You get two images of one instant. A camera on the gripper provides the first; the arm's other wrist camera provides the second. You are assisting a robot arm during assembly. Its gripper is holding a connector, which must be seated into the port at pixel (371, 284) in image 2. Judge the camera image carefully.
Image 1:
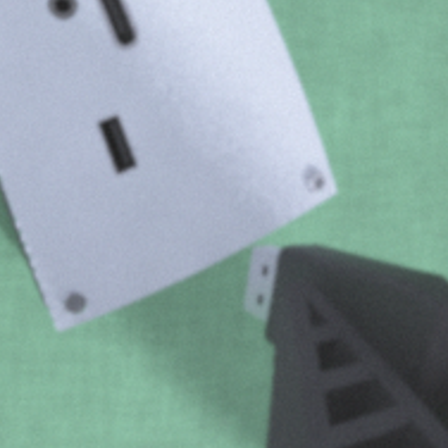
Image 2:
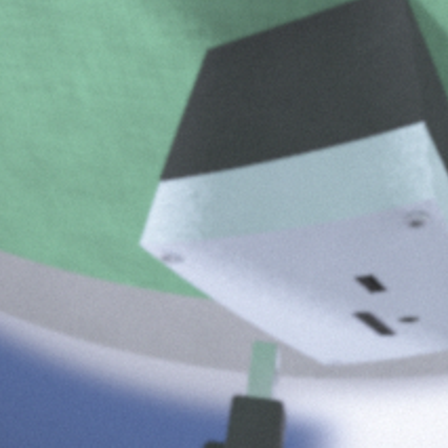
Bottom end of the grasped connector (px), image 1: [258, 277]
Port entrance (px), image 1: [117, 144]
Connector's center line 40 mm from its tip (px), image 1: [404, 340]
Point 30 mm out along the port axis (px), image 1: [160, 140]
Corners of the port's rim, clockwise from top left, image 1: [97, 122], [117, 114], [137, 166], [117, 174]
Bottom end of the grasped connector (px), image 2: [267, 350]
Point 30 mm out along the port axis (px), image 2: [373, 389]
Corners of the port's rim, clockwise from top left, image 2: [353, 277], [371, 274], [387, 290], [370, 293]
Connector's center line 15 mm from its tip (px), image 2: [259, 419]
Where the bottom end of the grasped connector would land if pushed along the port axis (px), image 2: [279, 238]
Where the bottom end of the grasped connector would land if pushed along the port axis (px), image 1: [202, 254]
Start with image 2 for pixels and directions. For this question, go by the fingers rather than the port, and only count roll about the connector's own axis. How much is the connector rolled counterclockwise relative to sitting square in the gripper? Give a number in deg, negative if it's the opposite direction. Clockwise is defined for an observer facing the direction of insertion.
-4
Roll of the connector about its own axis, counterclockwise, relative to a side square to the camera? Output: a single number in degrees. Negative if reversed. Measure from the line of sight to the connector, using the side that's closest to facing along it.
5
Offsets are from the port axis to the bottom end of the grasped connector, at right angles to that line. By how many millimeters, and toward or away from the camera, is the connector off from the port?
25 mm toward the camera.
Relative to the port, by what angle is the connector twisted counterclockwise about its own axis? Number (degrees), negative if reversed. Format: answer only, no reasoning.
-26
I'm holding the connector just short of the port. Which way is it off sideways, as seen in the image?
Left.
